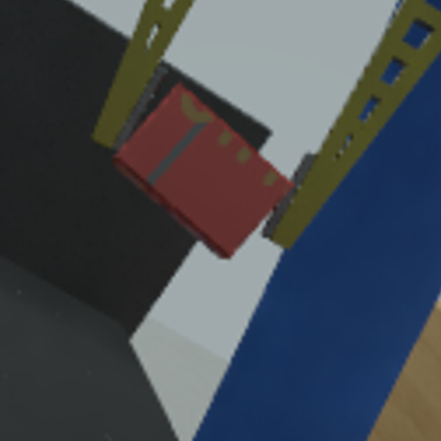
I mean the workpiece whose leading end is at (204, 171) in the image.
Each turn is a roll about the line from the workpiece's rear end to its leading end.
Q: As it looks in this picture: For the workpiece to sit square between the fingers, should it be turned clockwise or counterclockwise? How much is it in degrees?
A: counterclockwise, 12 degrees

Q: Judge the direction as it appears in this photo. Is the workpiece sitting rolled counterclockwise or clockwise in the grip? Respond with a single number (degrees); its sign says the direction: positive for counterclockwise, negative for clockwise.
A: -12

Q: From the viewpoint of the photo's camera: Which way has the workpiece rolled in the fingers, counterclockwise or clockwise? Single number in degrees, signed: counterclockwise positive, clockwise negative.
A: -12

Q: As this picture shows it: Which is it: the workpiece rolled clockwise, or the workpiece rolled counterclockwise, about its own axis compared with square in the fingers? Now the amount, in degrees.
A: clockwise, 12 degrees
